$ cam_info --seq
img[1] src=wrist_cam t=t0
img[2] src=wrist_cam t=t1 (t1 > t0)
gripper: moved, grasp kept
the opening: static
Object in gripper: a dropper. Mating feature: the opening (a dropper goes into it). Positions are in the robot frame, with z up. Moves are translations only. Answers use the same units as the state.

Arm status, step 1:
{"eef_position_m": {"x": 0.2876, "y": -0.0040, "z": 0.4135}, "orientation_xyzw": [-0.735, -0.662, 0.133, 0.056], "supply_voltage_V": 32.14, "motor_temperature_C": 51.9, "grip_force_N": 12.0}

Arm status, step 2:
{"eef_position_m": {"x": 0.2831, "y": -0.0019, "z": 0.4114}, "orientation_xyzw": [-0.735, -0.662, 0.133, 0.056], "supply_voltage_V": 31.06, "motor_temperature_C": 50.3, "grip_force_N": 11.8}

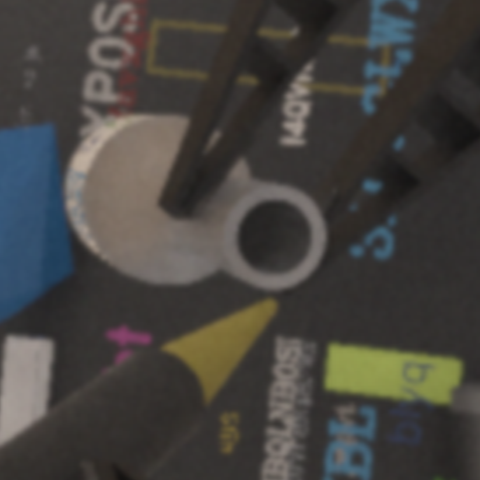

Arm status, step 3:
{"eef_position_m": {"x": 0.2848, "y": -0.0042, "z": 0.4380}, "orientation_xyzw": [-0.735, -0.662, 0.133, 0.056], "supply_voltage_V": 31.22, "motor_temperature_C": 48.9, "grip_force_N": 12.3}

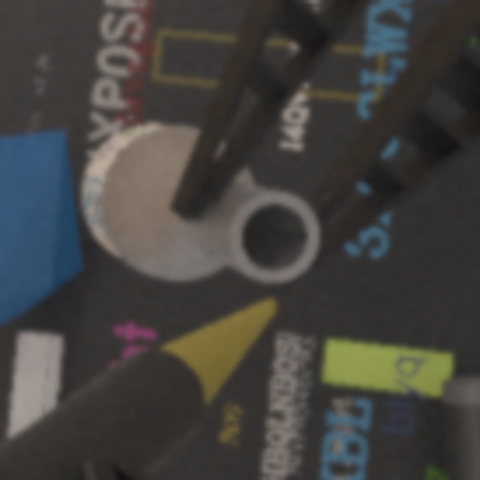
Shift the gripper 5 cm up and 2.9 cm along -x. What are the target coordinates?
{"x": 0.2558, "y": -0.0042, "z": 0.4880}

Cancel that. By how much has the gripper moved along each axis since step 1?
{"x": -0.0028, "y": -0.0002, "z": 0.0245}

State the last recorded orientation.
[-0.735, -0.662, 0.133, 0.056]
